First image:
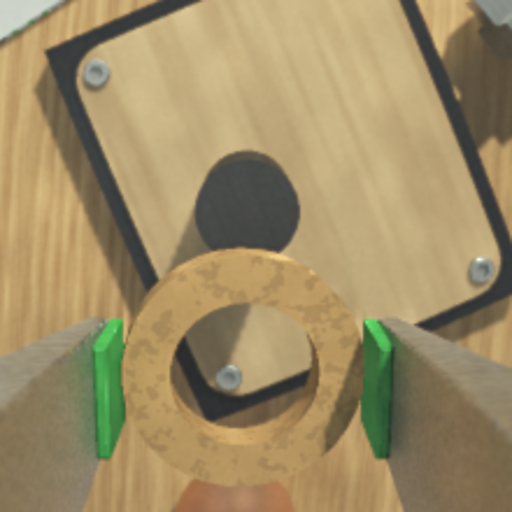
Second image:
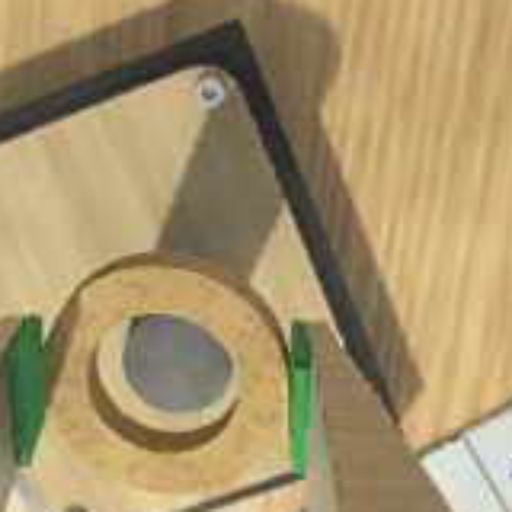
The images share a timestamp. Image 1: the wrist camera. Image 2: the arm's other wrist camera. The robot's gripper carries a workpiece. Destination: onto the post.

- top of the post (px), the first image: [247, 212]
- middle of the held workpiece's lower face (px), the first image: [240, 362]
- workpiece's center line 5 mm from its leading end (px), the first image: [244, 372]
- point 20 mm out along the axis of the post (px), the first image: [247, 227]
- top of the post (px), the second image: [178, 362]
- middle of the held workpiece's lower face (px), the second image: [170, 365]
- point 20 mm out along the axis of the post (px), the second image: [171, 413]
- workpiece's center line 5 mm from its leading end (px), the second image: [164, 380]
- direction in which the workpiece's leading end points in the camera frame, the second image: [0.03, -0.28, 0.96]
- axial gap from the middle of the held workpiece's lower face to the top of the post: 3.93 cm
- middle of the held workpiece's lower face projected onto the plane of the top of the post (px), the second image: [184, 272]
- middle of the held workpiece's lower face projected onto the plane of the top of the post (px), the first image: [241, 299]

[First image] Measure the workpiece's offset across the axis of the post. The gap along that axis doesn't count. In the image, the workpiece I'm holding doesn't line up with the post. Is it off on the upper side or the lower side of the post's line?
lower

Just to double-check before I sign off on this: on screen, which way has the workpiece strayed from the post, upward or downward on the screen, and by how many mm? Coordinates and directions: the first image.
Downward, 16.6 mm

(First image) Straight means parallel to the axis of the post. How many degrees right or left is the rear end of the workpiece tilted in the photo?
6° right.

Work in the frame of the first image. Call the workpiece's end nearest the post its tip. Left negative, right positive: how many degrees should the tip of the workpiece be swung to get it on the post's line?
6°
